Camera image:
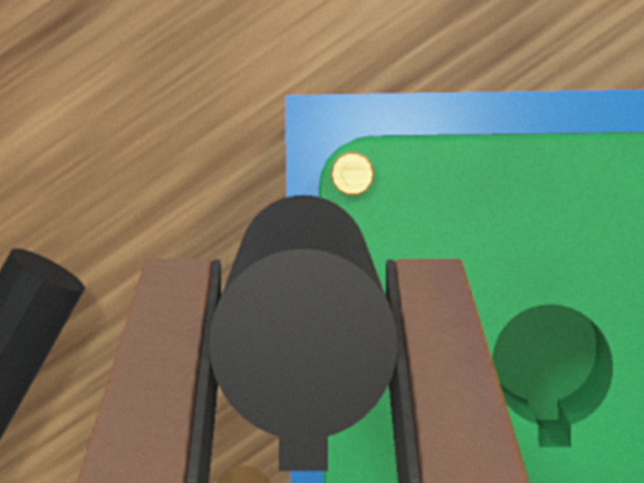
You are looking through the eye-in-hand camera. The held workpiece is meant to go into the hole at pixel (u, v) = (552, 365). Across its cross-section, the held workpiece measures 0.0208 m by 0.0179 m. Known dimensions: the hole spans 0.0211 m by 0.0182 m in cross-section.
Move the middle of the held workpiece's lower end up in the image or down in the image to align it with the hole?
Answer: down
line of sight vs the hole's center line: 12°
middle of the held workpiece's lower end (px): (303, 260)
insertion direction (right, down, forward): [0.08, 0.11, 0.99]
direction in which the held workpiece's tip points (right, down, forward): [0.00, 0.07, 1.00]
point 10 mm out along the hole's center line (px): (559, 378)
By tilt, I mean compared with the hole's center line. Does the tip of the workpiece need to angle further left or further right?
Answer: Further right
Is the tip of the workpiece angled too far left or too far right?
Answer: Too far left
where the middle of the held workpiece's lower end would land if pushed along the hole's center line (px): (314, 244)
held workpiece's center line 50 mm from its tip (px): (303, 331)
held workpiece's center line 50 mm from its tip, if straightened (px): (264, 314)
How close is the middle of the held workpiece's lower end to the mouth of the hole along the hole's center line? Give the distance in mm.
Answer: Can't tell exactly when looking along the axis: probably 6 to 28 mm. A look from the side would help.
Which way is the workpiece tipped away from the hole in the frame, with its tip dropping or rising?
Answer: rising
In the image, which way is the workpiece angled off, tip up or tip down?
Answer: Tip up
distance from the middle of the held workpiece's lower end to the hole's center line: 40.2 mm
